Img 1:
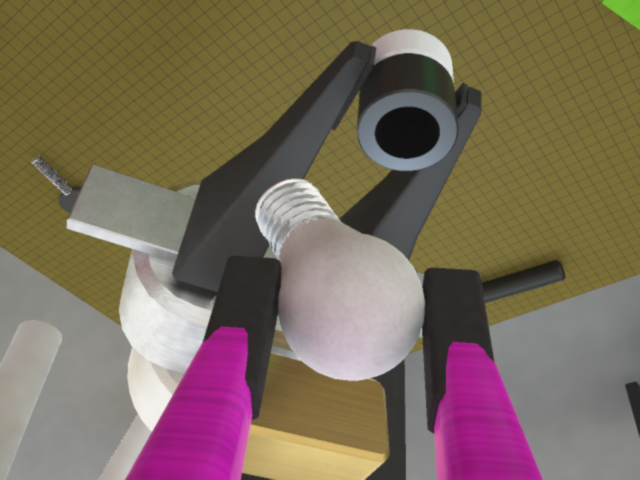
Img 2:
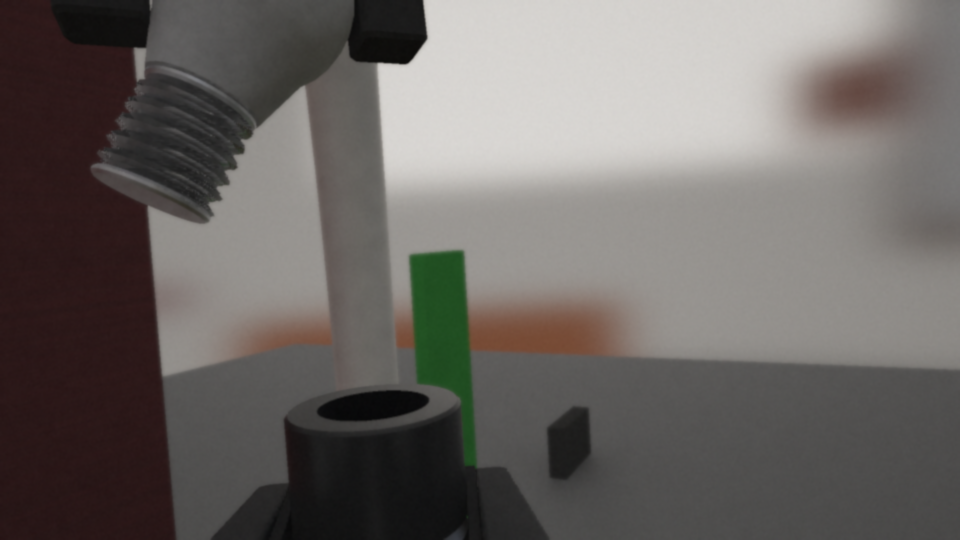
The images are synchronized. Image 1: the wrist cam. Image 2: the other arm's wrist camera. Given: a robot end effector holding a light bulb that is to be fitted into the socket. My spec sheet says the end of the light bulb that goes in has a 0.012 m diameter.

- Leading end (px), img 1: [286, 206]
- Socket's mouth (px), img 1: [407, 133]
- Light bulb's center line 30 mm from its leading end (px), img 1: [366, 329]
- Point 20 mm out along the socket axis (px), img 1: [408, 204]
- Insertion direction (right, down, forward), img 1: [0.08, -0.72, 0.69]
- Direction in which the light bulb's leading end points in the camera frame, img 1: [-0.40, -0.60, 0.69]
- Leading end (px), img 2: [150, 199]
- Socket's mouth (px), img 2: [374, 404]
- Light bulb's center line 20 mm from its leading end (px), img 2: [236, 34]
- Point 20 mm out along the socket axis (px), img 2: [361, 228]
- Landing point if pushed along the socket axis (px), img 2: [171, 434]
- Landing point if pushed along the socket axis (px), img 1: [301, 121]
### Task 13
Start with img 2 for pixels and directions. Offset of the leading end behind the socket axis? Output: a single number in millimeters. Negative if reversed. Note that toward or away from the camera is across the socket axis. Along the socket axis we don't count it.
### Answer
-0.3
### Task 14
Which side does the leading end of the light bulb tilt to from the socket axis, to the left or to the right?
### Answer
Left
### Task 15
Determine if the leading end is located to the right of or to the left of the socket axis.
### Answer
Left
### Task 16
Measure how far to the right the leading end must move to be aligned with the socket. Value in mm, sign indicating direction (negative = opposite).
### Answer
20.7
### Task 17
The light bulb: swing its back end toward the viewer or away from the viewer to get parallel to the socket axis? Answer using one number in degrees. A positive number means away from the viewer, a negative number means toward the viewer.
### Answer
-9
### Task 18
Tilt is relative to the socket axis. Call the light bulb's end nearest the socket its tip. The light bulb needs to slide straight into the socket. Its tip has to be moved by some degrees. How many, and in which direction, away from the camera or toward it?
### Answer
9 degrees, away from the camera.
